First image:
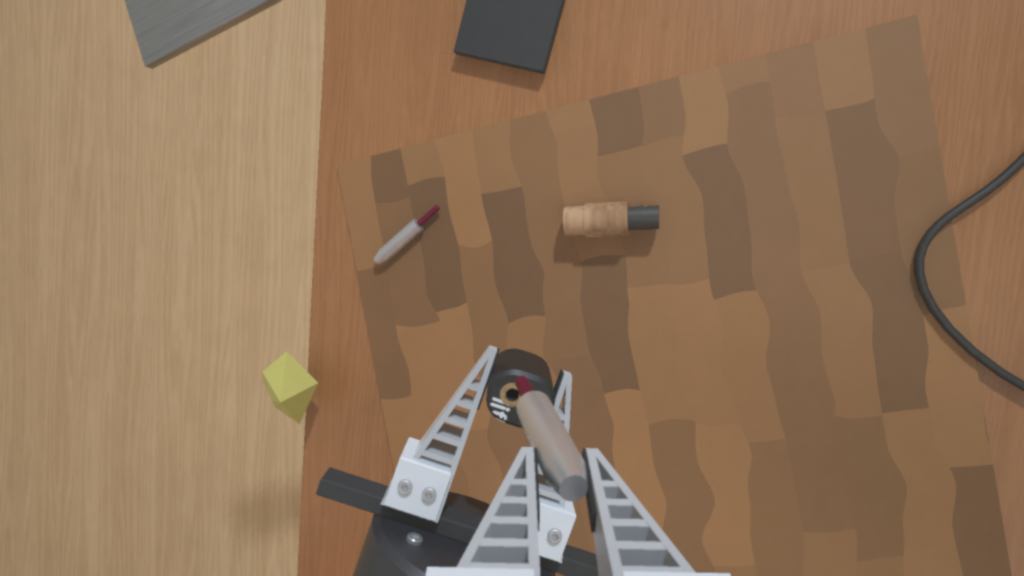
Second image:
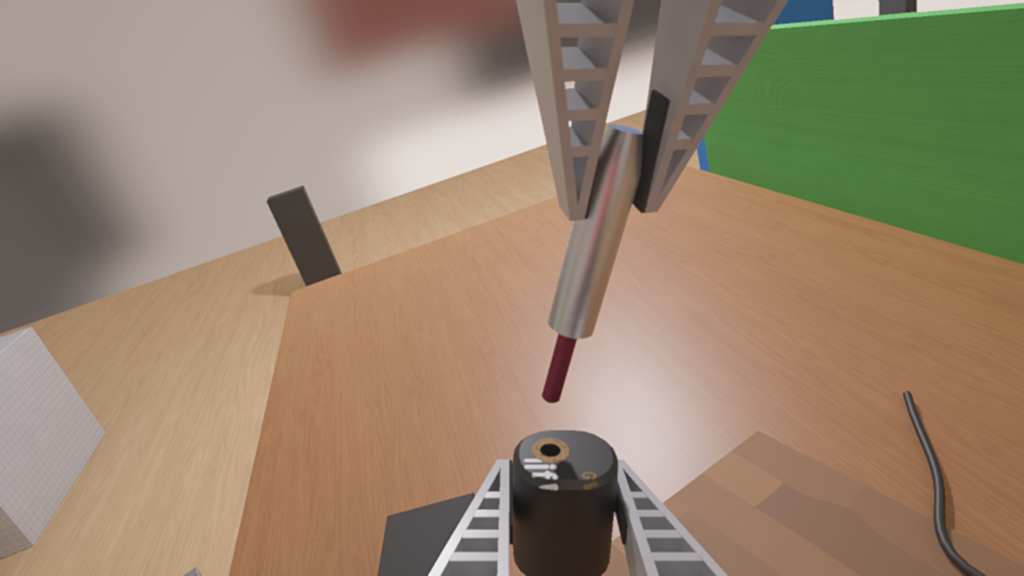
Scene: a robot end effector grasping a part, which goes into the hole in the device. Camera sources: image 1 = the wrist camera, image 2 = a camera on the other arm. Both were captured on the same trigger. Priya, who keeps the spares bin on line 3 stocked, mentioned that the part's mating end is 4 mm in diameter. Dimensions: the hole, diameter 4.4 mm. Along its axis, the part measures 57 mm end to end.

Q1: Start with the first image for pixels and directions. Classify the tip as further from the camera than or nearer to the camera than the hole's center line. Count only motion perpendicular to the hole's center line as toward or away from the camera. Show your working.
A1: The first image: tip at (521, 381), hole at (512, 394)
The second image: tip at (550, 399), hole at (550, 450)
Let g be the gap along the axis, d the offset away from the first image's camera, and s the offset to the right in the first image
s ≈ 2.6 mm
In the first image it looks -4.0 mm out along the axis: 0.33 g + 0.94 d - 0.02 s = -4.0
In the second image it looks 10.3 mm out along the axis: 0.77 g - 0.58 d + 0.26 s = 10.3
Solving: g = 7.4 mm, d = -6.8 mm
=> Nearer

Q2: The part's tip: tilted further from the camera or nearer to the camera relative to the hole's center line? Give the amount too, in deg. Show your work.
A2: Tip at (521, 381)
50 mm back along its center line: (564, 470)
If it were straight, that would be at (523, 453)
The difference has a component of 18.8 px further from the camera
At about 4.38 px/mm, that's 18.8 / 4.38 = 4.3 mm
Its rear end leans asin(4.3 / 50) = 5° that way, so its tip points nearer to the camera
=> 5° nearer

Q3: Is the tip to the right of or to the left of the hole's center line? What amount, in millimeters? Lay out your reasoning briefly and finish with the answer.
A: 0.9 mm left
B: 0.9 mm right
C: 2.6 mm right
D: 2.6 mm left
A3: Tip at (521, 381), hole at (512, 394)
Gap along the axis ≈ 7.4 mm
Pushed straight in, it lands at (520, 373)
Its miss has a component of 8.6 px to the right
Scale that way ≈ 3.25 px/mm
Offset = 8.6 / 3.25 = 2.6 mm
=> C

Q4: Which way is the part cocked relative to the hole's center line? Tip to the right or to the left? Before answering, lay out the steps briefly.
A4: Tip at (521, 381)
50 mm back along its center line: (564, 470)
If it were straight, that would be at (523, 453)
The difference has a component of 41.4 px to the right
At about 4.65 px/mm, that's 41.4 / 4.65 = 8.9 mm
Its rear end leans asin(8.9 / 50) = 10° that way, so its tip points to the left
=> Left
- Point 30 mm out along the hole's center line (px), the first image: (511, 433)
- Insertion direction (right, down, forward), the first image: [0.01, -0.16, 0.99]
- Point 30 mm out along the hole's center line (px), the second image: (554, 320)
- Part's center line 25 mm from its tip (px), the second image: (579, 295)
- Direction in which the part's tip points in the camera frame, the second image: [-0.20, 0.88, 0.43]
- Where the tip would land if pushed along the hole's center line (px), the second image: (549, 428)

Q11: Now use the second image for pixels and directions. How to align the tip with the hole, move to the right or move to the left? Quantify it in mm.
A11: 0.4 mm right
